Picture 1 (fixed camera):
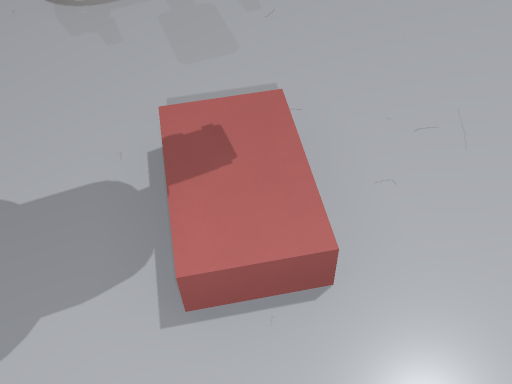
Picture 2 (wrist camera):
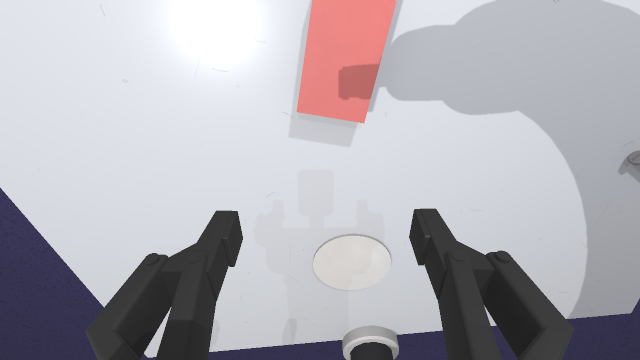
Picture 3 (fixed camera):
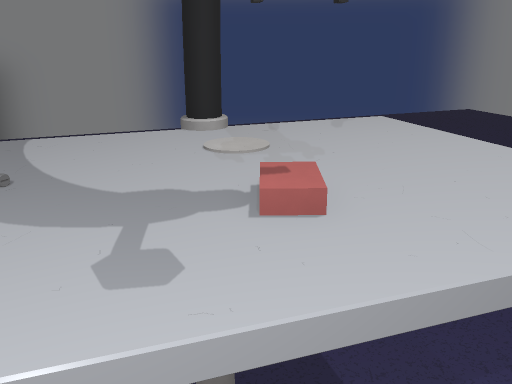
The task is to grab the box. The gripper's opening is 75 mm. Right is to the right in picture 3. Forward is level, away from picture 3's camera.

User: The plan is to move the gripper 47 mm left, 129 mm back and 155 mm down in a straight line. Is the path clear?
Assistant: Yes
